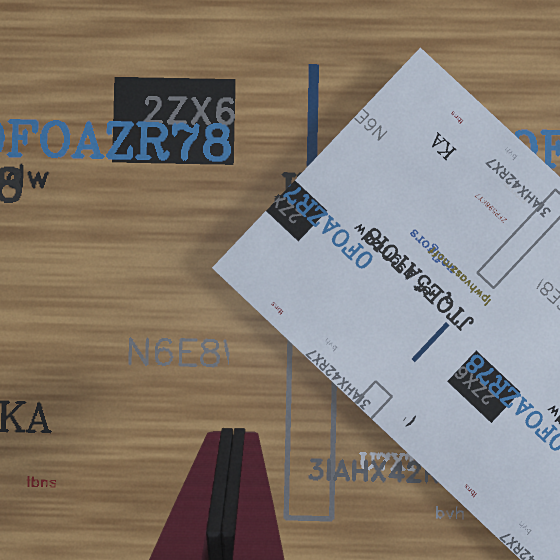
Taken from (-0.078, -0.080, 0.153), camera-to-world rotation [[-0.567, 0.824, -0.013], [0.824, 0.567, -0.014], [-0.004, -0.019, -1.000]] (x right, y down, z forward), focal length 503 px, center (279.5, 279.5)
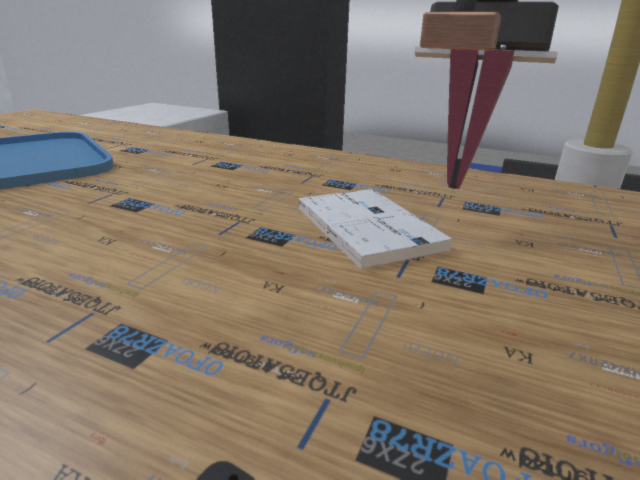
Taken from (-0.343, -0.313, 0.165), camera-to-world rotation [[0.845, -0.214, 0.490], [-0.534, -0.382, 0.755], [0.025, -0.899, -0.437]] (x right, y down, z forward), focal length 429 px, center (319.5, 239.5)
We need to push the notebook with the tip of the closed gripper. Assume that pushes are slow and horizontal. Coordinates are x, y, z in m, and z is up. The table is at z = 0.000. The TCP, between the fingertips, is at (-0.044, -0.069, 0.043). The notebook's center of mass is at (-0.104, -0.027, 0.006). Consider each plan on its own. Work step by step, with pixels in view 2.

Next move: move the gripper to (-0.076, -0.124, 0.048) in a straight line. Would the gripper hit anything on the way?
Path of the gripper's tip: (453, 187) to (480, 208)
Height above the table: 0.043 m to 0.048 m
Nothing is in the way.
Answer: No

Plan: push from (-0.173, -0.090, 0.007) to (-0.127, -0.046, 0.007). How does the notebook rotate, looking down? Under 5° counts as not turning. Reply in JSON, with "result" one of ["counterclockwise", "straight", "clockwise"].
Center of mass: (367, 222)
Path: (346, 268) to (361, 233)
Looking along the push, its line passes 0.001 m left of the center of mass.
The fingertip meets that side 52° from head-on, so it slides along it, and the force ends up right of the center of mass.
That turns it counterclockwise.
Answer: {"result": "counterclockwise"}

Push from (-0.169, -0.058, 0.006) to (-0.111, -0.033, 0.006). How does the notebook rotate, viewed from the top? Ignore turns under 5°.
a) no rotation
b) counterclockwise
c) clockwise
Center of mass: (367, 222)
Path: (328, 251) to (366, 226)
Looking along the push, its line passes 0.003 m right of the center of mass.
The fingertip meets that side 32° from head-on, so it slides along it, and the force ends up right of the center of mass.
That turns it counterclockwise.
Answer: b

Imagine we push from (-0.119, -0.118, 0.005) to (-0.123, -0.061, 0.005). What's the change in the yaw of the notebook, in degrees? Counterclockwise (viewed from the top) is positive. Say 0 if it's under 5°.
Center of mass: (367, 222)
Path: (426, 268) to (374, 240)
Looking along the push, its line passes 0.021 m left of the center of mass.
Pushing on the left turns it clockwise.
Answer: -8
